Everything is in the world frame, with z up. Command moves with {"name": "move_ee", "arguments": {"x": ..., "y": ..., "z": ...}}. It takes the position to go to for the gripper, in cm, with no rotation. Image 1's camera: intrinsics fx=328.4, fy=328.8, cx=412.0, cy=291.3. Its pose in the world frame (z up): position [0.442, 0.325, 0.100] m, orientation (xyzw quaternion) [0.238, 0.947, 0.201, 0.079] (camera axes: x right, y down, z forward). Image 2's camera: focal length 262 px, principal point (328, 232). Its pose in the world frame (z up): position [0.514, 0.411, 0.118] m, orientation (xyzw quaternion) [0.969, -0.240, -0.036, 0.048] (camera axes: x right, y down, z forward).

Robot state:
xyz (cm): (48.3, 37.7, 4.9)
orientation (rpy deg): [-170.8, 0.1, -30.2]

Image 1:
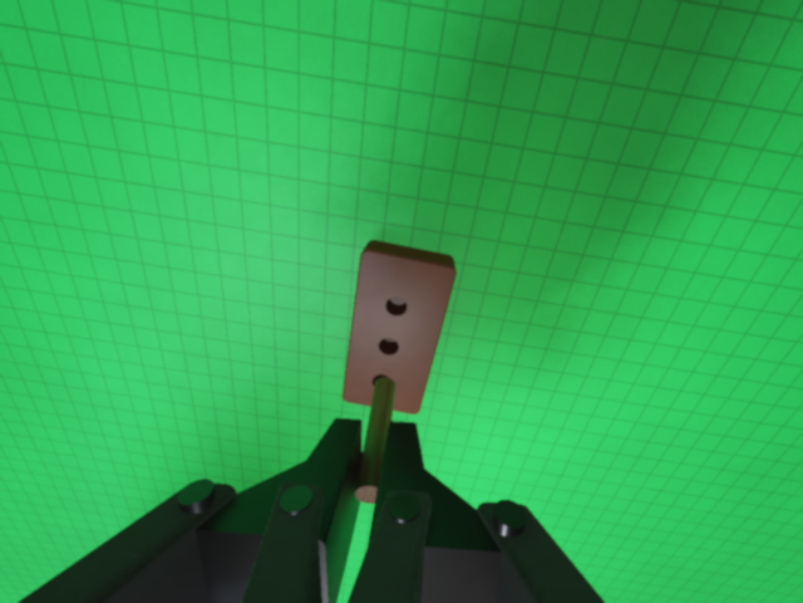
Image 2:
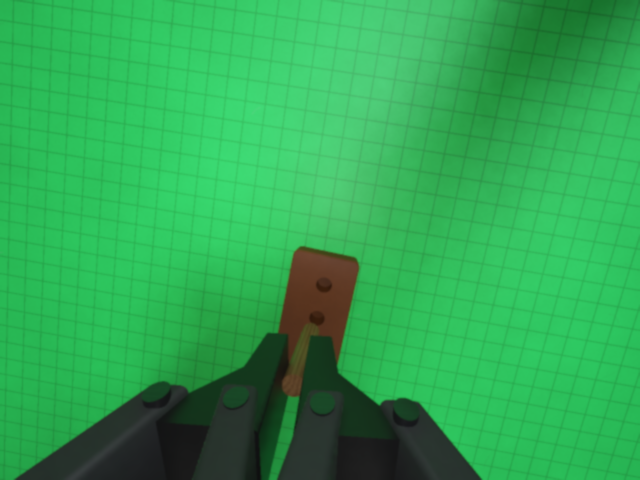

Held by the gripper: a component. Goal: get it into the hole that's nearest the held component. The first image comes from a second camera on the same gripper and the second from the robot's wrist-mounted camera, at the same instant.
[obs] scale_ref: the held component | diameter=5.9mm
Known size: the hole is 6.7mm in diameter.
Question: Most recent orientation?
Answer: [-170.8, 0.1, -30.2]
